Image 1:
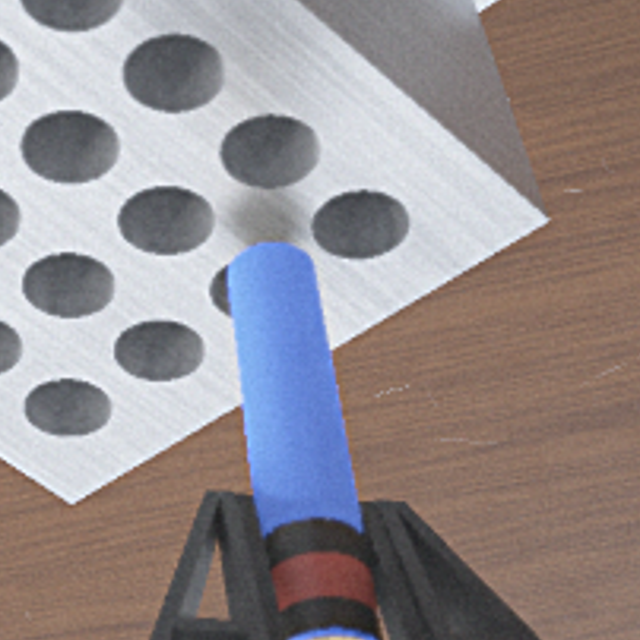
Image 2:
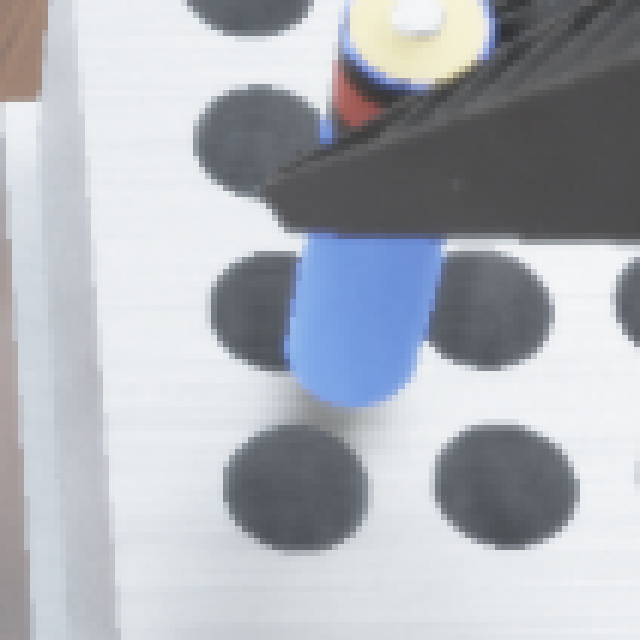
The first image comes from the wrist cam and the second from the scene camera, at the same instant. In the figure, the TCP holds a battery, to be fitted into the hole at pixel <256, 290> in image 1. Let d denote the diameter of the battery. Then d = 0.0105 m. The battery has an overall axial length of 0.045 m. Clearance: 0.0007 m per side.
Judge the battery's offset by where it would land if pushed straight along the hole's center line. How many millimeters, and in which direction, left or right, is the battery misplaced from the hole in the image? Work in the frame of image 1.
2.0 mm, right

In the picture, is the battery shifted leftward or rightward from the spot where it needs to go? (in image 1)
It's shifted rightward.

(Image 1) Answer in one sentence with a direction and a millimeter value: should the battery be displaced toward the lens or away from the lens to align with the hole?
It should be displaced 7.6 mm away from the lens.
